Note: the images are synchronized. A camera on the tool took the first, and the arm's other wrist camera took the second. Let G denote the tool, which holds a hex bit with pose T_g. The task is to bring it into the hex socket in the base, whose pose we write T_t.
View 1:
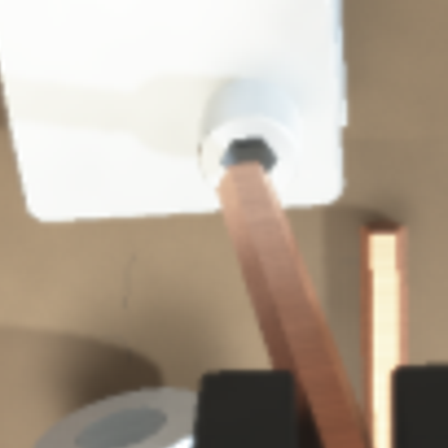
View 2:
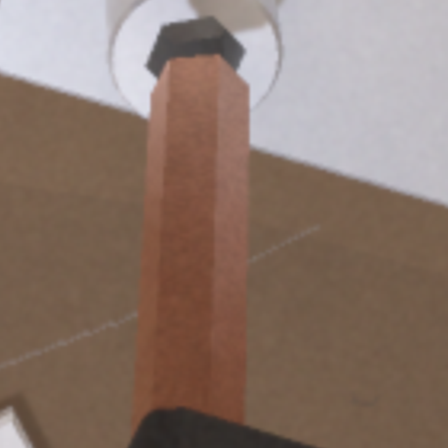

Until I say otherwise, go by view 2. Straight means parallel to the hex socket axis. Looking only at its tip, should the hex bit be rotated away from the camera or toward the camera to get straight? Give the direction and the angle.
Away from the camera, 11°

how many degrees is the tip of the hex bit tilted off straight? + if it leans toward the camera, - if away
+11°

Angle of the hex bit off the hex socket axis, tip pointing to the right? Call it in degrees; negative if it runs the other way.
5

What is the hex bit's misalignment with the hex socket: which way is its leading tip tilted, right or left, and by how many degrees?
Right, 5 degrees

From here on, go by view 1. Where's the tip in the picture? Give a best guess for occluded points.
(243, 183)

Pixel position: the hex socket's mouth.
(249, 160)

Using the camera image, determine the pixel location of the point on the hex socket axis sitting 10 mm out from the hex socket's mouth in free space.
(247, 203)

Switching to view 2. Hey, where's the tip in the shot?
(200, 85)

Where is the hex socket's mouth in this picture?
(195, 58)

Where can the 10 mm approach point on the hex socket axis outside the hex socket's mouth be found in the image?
(201, 127)

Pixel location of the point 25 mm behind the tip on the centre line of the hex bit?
(191, 337)

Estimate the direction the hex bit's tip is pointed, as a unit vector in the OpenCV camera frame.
[0.07, -0.68, 0.73]

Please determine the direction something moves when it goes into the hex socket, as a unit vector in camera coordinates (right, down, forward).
[0.01, -0.53, 0.85]

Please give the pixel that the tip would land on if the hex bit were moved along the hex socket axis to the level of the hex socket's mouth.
(197, 50)

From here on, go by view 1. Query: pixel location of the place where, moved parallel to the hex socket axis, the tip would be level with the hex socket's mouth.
(244, 161)
